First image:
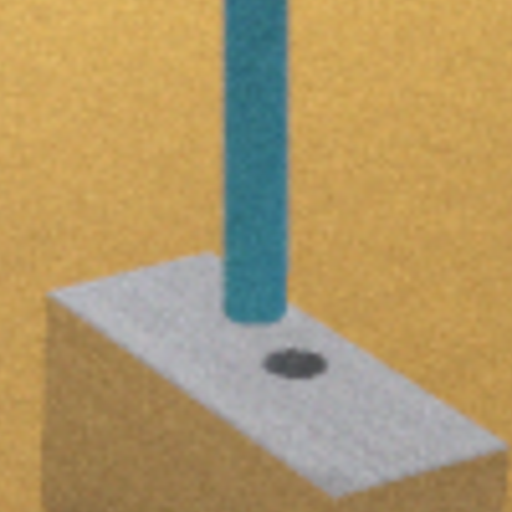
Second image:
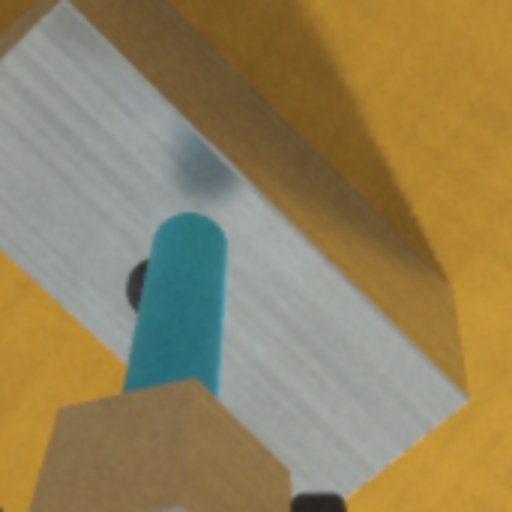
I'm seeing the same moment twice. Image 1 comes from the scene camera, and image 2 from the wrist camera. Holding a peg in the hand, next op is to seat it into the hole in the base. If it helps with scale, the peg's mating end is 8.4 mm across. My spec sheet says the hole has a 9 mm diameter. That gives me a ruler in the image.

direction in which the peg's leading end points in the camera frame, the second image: [-0.04, -0.31, 0.95]
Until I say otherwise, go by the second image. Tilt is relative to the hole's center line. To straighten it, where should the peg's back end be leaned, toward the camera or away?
It should be leaned away from the camera.
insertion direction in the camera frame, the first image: [0.01, 0.85, 0.53]
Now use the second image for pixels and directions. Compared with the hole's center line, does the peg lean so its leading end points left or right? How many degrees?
1.5 degrees left
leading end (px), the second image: [189, 248]
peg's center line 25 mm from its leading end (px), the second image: [179, 330]
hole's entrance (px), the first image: [295, 363]
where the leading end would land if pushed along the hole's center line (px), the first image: [249, 394]
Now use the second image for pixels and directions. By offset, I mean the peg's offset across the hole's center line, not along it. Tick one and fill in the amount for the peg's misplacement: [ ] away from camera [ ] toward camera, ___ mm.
Toward camera, 11.4 mm
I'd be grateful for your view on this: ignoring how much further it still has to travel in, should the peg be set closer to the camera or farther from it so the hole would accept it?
farther
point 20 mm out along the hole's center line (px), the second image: [144, 365]
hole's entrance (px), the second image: [163, 290]
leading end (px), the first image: [255, 310]
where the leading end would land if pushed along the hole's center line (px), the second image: [198, 208]
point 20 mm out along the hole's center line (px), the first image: [305, 227]
